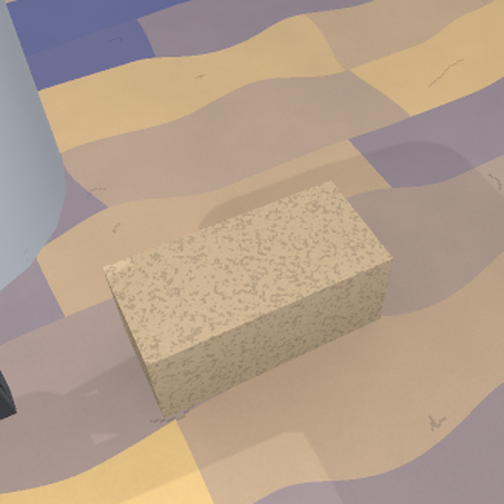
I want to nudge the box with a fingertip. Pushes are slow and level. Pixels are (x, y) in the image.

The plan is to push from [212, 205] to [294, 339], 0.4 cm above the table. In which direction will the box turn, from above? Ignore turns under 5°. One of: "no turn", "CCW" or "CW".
CW
